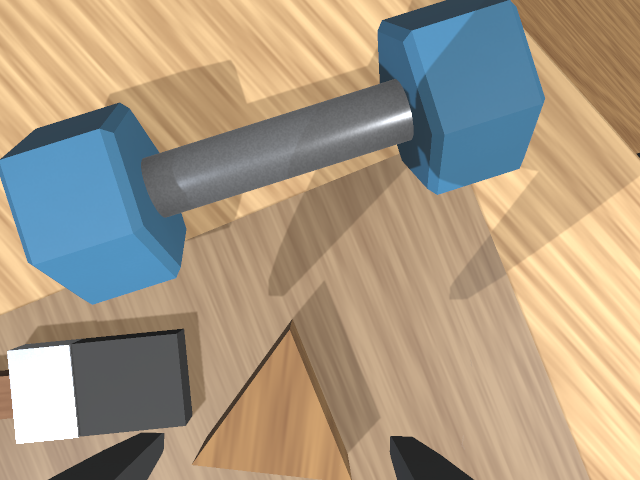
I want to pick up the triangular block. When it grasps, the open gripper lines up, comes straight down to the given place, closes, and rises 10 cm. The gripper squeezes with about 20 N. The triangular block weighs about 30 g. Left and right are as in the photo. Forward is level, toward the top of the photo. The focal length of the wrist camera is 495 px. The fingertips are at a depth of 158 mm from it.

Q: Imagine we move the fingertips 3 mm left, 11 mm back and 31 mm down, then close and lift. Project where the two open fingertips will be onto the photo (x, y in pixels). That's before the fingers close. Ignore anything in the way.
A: (180, 435) and (368, 438)

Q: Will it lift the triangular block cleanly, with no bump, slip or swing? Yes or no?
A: No
